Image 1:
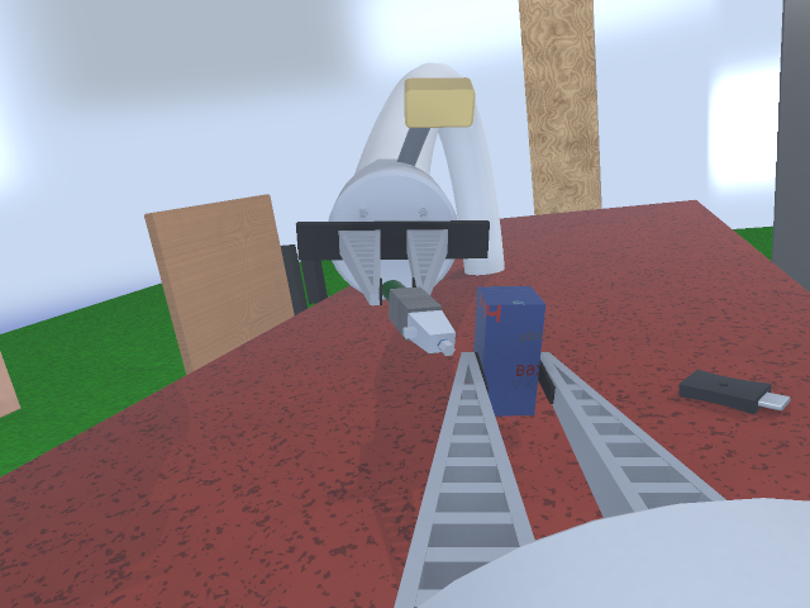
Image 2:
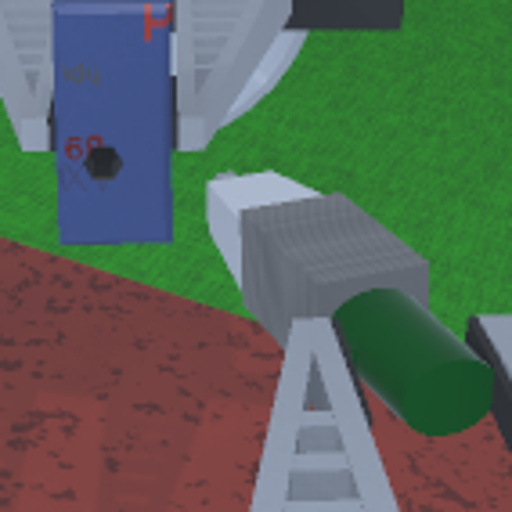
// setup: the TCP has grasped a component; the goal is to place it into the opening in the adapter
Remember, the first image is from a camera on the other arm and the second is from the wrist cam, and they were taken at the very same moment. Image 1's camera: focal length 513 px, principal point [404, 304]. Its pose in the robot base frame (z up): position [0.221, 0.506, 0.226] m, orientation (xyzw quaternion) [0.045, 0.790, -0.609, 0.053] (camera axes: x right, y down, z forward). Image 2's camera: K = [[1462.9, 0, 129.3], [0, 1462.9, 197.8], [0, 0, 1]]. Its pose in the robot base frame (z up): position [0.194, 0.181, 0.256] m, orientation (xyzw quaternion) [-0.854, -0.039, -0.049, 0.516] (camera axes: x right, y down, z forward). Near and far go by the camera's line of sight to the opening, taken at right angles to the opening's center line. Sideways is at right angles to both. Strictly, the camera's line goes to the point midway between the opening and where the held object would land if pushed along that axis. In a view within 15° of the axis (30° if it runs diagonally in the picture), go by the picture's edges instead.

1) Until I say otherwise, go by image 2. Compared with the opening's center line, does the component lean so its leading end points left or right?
left
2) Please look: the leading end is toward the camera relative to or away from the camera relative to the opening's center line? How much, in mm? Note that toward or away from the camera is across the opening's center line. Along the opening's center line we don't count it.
3.0 mm away
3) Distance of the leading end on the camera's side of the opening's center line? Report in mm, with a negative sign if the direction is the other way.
-3.0
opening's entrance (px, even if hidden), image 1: [503, 352]
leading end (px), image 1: [449, 350]
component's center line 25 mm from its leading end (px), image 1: [421, 320]
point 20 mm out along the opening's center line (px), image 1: [490, 326]
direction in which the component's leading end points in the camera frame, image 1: [0.32, 0.34, -0.88]
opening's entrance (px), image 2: [103, 163]
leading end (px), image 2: [224, 185]
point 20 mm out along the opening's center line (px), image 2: [103, 220]
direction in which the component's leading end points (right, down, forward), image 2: [-0.30, -0.34, 0.89]
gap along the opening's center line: 5.0 mm
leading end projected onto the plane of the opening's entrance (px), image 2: [221, 172]
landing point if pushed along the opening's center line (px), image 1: [451, 357]
